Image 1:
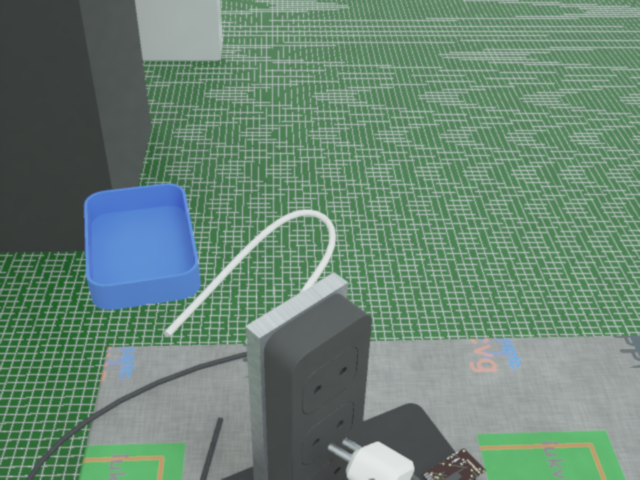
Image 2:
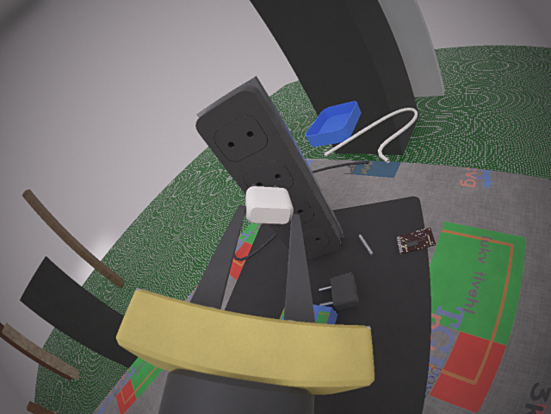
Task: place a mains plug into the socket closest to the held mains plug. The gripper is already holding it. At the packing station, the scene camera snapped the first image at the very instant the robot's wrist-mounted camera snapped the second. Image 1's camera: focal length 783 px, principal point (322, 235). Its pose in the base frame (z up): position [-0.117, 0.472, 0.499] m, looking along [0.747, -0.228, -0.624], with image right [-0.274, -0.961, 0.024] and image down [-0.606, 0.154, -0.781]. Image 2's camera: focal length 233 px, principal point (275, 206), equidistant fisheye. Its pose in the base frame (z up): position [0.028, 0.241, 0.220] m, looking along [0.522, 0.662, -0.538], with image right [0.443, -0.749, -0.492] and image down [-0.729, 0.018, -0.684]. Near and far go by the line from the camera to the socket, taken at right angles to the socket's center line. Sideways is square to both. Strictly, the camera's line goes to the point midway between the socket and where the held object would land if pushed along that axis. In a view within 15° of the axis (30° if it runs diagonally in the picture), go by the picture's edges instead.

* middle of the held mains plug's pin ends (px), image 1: (336, 443)
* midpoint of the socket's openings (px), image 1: (328, 433)
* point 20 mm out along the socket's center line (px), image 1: (352, 455)
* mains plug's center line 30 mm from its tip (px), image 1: (381, 470)
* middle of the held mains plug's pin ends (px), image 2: (265, 186)
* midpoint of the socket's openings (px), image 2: (268, 180)
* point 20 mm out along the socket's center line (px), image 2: (266, 194)
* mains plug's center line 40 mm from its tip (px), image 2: (269, 213)
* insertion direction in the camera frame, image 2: [0.05, -0.64, 0.77]
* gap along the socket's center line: 0.90 cm
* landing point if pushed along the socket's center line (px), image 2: (265, 180)
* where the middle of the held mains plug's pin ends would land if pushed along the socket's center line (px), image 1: (325, 433)
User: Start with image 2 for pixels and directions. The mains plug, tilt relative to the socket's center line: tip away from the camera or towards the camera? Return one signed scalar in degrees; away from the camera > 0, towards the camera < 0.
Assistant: 7
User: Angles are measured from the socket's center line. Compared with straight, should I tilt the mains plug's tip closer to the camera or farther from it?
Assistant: Closer to the camera.
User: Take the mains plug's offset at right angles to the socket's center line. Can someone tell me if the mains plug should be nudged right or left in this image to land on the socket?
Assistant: It should be nudged right.
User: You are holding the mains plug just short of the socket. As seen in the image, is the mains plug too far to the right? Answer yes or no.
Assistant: No
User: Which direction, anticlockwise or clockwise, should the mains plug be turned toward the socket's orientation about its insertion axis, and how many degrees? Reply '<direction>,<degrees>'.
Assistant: anticlockwise,38
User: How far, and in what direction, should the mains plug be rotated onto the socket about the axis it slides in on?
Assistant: 38 degrees counterclockwise
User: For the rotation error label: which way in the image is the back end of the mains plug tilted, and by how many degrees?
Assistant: Right, 9°
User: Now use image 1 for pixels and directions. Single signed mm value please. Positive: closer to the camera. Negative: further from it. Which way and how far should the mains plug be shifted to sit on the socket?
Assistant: -2.2
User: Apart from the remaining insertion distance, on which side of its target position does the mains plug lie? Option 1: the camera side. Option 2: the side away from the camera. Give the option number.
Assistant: 1
